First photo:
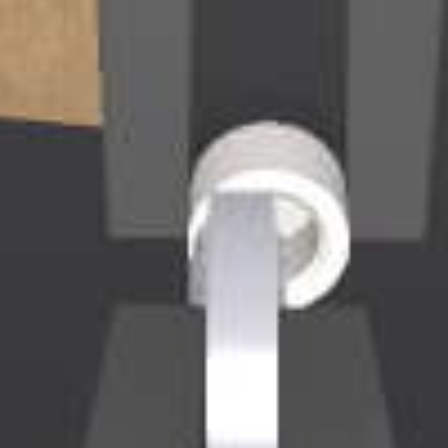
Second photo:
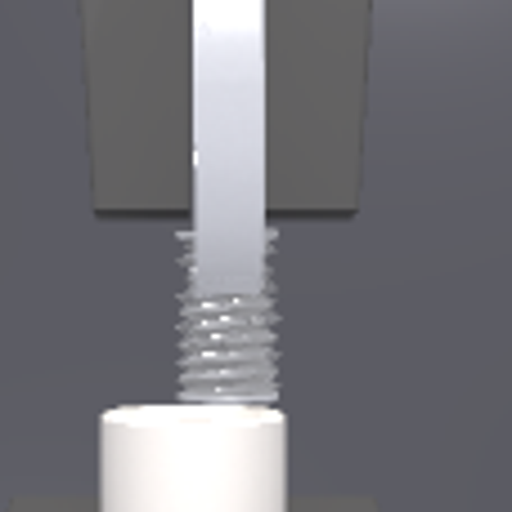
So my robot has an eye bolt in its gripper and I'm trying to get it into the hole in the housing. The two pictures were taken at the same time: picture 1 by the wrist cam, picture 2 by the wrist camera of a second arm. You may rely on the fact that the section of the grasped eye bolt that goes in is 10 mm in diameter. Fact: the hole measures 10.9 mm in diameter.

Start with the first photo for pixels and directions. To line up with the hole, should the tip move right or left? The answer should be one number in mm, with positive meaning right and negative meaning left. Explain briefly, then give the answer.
Tip at (237, 247), hole at (268, 245)
Gap along the axis ≈ 1.3 mm
Pushed straight in, it lands at (238, 242)
Its miss has a component of 30.9 px left
Scale that way ≈ 9.33 px/mm
Offset = 30.9 / 9.33 = 3.3 mm
Answer: 3.3
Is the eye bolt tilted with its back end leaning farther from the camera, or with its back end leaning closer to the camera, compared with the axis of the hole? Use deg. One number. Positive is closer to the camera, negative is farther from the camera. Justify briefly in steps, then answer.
If it were straight, the eye bolt would be seen about 28° from end-on
It's seen about 28° from end-on
Its back end leans 28 - 28 = 0°
Answer: 0
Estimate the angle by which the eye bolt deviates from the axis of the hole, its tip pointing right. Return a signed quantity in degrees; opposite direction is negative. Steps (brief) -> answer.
Tip at (237, 247)
30 mm back along its center line: (239, 402)
If it were straight, that would be at (235, 402)
The difference has a component of 3.6 px right
At about 10.85 px/mm, that's 3.6 / 10.85 = 0.3 mm
Its back end leans asin(0.3 / 30) = 1° that way, so its tip points left
Answer: -1
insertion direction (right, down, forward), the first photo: [-0.03, -0.44, 0.90]
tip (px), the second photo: (228, 400)
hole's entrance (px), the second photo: (193, 412)
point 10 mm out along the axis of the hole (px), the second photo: (193, 308)
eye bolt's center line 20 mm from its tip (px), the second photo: (226, 189)
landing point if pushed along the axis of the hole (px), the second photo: (228, 413)
